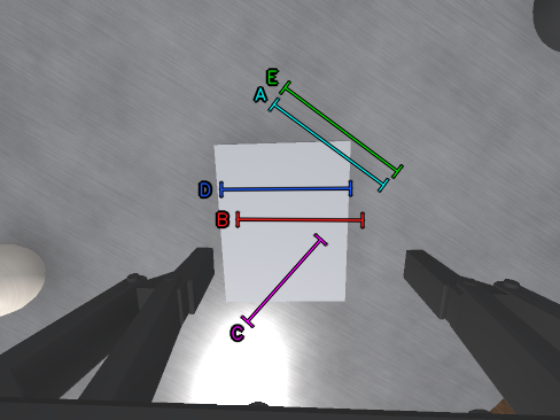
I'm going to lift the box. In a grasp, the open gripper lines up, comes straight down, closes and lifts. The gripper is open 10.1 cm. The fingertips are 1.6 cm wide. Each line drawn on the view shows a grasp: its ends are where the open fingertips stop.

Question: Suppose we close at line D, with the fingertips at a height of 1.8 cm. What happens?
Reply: It's held firmly, and lifts cleanly.
